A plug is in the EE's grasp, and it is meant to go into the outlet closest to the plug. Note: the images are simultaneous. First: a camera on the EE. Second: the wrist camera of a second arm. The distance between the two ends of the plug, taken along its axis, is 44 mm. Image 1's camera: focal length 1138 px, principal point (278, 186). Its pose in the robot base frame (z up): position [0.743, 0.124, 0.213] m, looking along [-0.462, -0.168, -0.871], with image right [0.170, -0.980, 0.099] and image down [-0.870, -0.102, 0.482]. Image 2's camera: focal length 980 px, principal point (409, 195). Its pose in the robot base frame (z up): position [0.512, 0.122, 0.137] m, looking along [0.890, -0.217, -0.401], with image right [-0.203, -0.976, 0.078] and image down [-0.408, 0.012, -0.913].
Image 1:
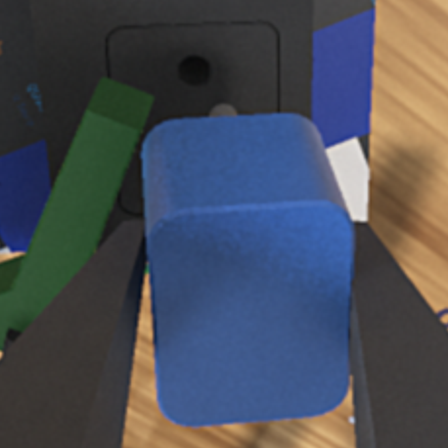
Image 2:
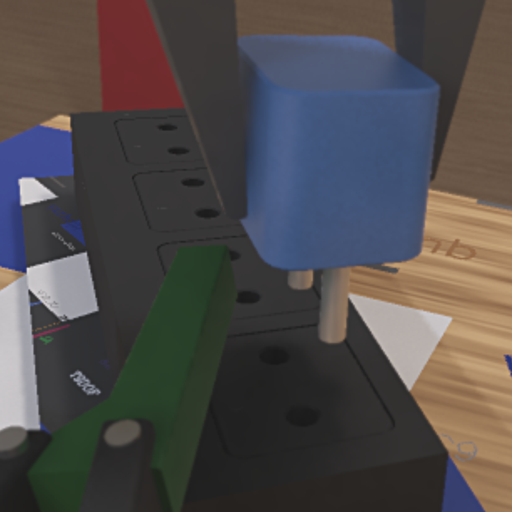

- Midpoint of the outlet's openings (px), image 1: (196, 122)
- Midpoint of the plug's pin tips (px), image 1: (224, 168)
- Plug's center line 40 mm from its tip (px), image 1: (250, 303)
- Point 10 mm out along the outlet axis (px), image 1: (198, 148)
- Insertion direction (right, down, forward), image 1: [-0.10, -0.48, 0.87]
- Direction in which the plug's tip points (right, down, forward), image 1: [-0.13, -0.46, 0.88]
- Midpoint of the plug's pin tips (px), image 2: (314, 311)
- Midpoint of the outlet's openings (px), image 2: (287, 383)
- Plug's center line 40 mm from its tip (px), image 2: (329, 87)
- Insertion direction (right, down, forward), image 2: [-0.08, 0.91, 0.40]
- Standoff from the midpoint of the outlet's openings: 15 mm
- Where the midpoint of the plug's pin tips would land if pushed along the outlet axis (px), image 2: (311, 384)
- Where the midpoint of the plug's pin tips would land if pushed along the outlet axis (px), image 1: (219, 128)
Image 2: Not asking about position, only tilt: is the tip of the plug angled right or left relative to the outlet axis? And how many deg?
Left, 1°
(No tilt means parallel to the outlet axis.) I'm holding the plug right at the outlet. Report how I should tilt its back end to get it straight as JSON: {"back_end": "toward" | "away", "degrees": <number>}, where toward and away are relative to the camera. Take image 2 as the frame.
{"back_end": "toward", "degrees": 2}
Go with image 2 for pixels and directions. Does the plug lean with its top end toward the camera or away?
away
